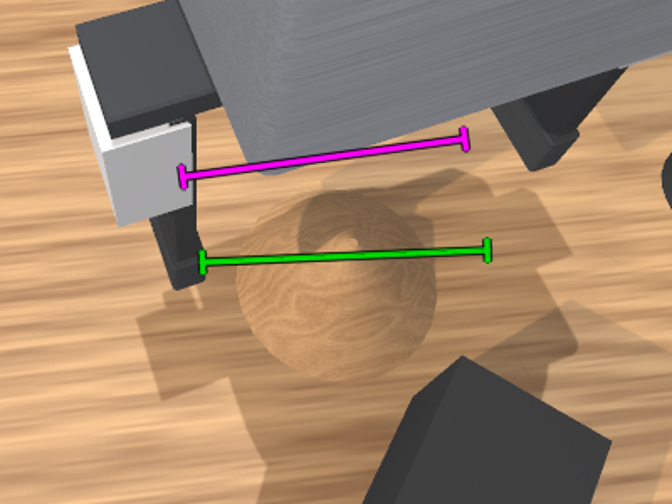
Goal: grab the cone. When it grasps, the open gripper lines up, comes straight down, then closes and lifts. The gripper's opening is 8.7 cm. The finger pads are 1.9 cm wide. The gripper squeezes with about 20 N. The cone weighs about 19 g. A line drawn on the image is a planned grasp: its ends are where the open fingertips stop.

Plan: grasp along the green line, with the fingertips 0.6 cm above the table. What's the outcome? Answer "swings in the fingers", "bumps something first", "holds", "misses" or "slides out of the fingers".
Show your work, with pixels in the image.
Open fingertips: (202, 262) and (487, 250)
Way in: clear.
The fingers overlap it by 2.5 cm from their tips.
They meet a corner or a slope.
That's too steep for friction to hold.
Answer: slides out of the fingers
